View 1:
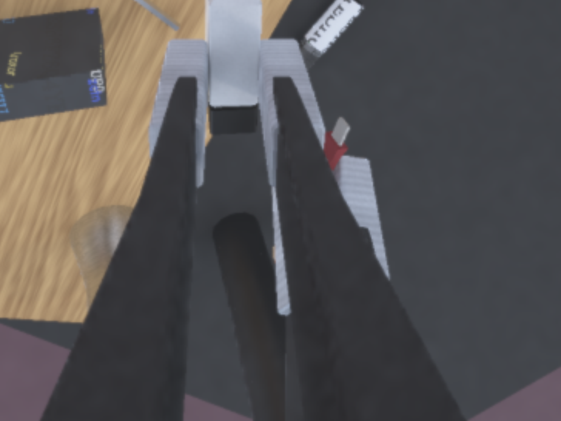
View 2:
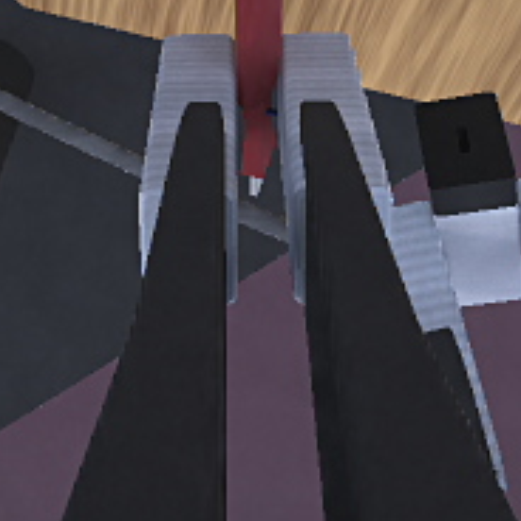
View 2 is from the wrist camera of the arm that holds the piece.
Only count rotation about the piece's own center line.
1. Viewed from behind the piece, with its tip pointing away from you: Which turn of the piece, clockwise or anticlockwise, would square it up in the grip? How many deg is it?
17° anticlockwise
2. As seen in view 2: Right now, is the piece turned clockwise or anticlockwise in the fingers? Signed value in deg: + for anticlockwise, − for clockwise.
-17
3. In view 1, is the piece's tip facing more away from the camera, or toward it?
Toward
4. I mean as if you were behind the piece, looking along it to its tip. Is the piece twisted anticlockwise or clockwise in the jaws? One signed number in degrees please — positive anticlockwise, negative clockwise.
-17
